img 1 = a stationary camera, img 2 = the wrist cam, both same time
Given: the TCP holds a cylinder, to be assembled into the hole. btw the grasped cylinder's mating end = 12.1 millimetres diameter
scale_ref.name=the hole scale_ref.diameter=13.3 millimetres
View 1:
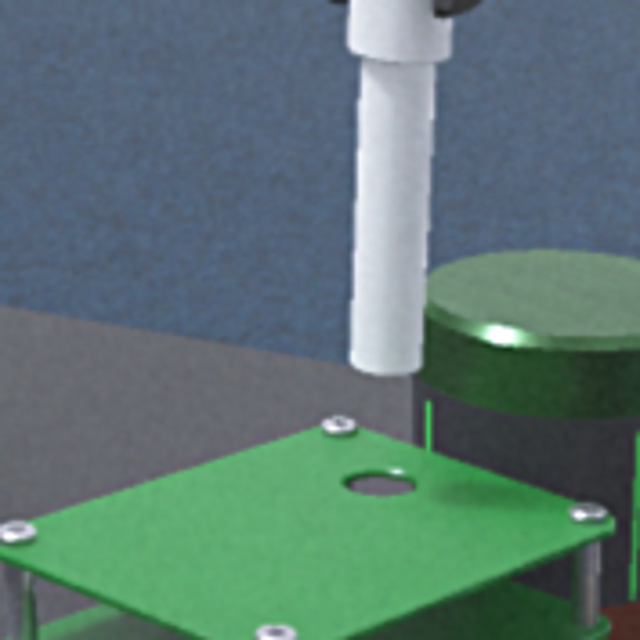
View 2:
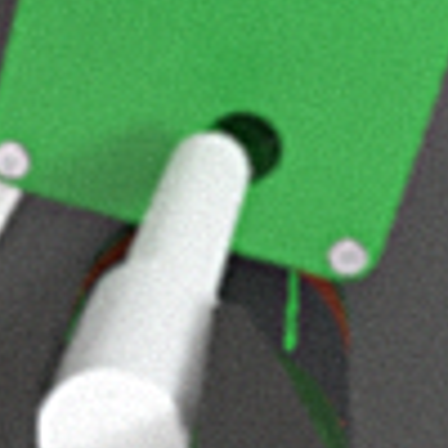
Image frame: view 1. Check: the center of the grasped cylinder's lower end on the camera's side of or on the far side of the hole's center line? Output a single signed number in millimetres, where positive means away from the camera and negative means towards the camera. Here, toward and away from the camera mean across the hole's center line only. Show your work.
View 1: tip at (386,362), hole at (380,482)
View 2: tip at (208,170), hole at (242,149)
Let g be the gap along the axis, d the offset away from view 1's camera, and s the offset to the right in view 1
s ≈ 1.0 mm
In view 1 it looks 20.8 mm out along the axis: 0.93 g + 0.36 d = 20.8
In view 2 it looks 4.1 mm out along the axis: 0.34 g + 0.76 d + 0.56 s = 4.1
Solving: g = 24.9 mm, d = -6.5 mm
Answer: -6.5
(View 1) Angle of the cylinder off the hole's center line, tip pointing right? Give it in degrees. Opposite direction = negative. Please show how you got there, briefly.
Tip at (386,362)
50 mm back along its center line: (398,77)
If it were straight, that would be at (385,75)
The difference has a component of 12.3 px right
At about 6.06 px/mm, that's 12.3 / 6.06 = 2.0 mm
Its back end leans asin(2.0 / 50) = 2° that way, so its tip points left
Answer: -2
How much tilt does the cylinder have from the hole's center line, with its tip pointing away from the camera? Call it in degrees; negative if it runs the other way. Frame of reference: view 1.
1
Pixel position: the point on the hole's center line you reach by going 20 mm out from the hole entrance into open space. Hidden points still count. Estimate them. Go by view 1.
(380,376)
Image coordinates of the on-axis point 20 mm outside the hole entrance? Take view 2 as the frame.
(235,191)
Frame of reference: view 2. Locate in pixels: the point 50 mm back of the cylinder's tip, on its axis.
(160,305)
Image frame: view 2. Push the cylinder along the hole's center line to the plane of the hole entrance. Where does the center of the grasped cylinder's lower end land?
(220,120)
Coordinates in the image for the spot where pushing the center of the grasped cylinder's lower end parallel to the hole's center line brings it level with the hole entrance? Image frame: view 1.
(386,495)
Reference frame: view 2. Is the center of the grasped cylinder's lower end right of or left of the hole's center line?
Left
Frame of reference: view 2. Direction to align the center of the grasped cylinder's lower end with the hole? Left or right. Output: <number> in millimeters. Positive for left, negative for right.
-4.7
